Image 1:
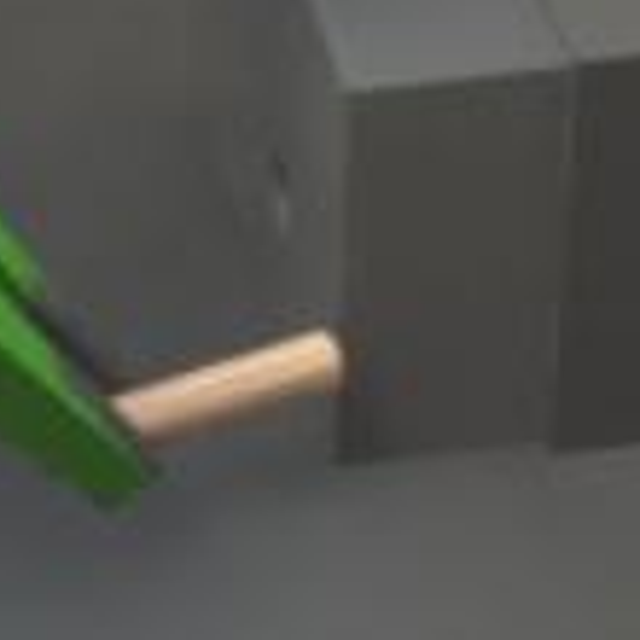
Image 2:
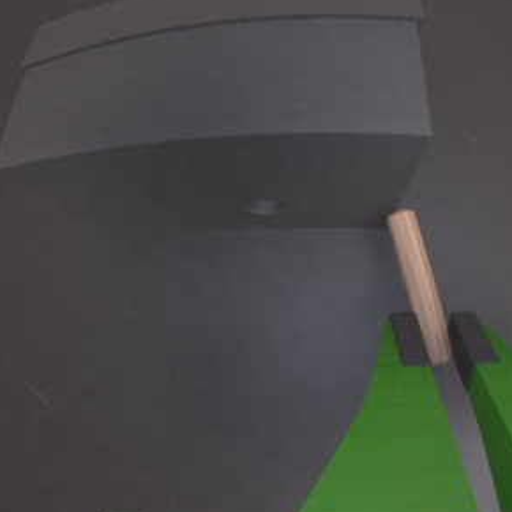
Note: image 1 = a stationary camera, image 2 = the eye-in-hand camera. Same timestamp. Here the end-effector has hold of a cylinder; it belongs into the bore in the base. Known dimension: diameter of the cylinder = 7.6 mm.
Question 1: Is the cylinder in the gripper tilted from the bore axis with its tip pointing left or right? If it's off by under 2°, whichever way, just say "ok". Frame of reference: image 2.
Left
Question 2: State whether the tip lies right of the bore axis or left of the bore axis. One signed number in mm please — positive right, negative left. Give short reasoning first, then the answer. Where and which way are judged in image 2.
Tip at (399, 212), bore at (264, 207)
Gap along the axis ≈ 0.9 mm
Pushed straight in, it lands at (399, 209)
Its miss has a component of 135.8 px right
Scale that way ≈ 3.88 px/mm
Offset = 135.8 / 3.88 = 35.0 mm
=> +35.0
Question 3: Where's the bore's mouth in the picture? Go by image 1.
(280, 194)
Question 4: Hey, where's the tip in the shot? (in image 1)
(334, 359)
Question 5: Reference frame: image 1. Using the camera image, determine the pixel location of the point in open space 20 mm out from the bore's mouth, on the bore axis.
(129, 212)
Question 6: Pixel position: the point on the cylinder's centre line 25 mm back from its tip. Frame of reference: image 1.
(155, 417)
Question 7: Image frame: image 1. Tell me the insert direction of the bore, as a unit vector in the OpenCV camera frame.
[0.98, -0.13, 0.12]
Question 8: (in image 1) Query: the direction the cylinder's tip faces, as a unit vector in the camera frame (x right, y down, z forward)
[0.91, -0.31, 0.28]
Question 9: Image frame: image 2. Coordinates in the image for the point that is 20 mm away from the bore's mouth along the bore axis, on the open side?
(261, 284)
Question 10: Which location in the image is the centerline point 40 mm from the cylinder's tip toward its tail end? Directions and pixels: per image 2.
(440, 362)
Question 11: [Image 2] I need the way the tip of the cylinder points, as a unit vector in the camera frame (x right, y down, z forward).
[-0.25, -0.96, 0.11]
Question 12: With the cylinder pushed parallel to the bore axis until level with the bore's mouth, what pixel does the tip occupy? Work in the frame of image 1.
(340, 358)
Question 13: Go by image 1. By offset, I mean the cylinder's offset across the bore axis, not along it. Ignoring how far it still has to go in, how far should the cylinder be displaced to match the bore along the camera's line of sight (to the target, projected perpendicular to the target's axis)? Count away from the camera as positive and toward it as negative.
+27.6 mm
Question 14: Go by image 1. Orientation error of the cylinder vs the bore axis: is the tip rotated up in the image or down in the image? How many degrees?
Up, 10°
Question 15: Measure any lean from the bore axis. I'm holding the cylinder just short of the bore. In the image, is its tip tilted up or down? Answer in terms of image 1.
Up
